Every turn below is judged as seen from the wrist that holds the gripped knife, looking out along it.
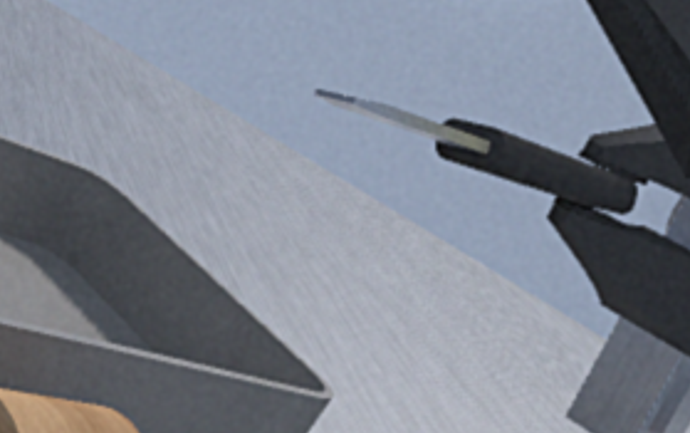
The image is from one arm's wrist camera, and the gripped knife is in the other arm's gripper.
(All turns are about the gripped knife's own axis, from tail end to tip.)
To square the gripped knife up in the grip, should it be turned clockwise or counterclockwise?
Counterclockwise
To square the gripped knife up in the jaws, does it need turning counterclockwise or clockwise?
Counterclockwise
